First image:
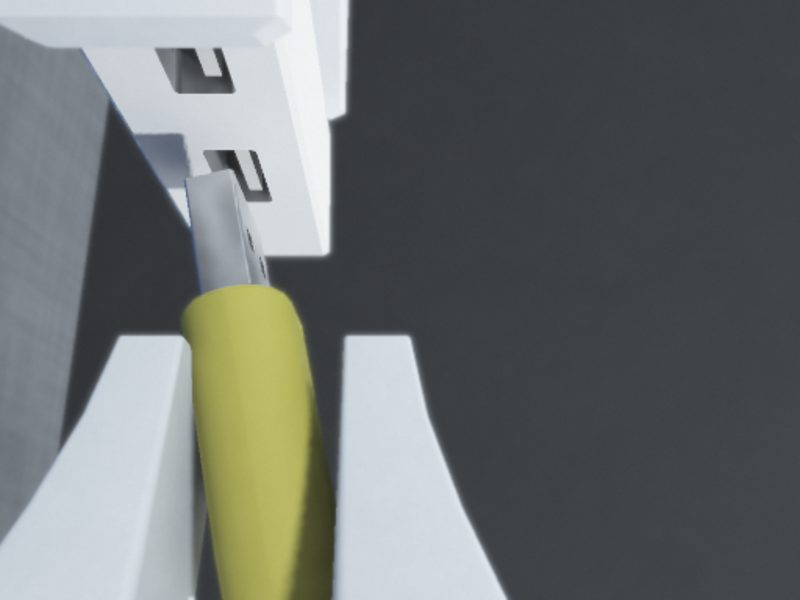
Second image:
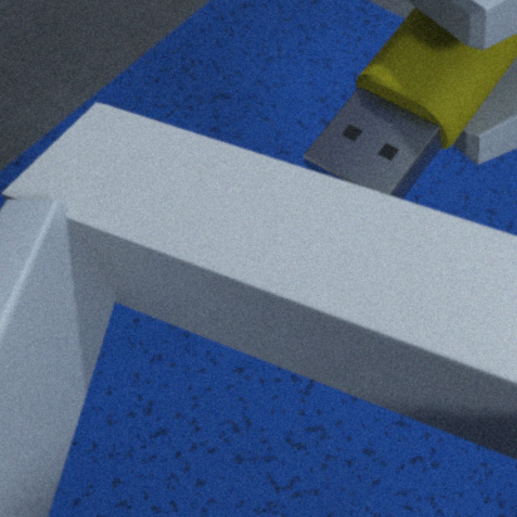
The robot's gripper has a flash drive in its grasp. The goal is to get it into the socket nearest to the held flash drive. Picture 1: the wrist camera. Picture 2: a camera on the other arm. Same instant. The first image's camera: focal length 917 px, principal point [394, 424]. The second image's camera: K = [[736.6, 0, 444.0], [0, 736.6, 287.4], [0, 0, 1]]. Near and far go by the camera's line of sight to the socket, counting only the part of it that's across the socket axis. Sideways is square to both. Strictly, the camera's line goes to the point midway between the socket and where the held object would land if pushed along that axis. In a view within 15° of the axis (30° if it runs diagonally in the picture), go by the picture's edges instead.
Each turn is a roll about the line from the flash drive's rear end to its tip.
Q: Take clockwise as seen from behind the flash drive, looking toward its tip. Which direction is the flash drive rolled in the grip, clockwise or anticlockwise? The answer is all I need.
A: Anticlockwise

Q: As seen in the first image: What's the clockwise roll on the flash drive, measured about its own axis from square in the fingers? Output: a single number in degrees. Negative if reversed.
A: -4

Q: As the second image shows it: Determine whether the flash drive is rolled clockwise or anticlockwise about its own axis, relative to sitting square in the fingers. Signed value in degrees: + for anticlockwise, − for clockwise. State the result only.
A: -4
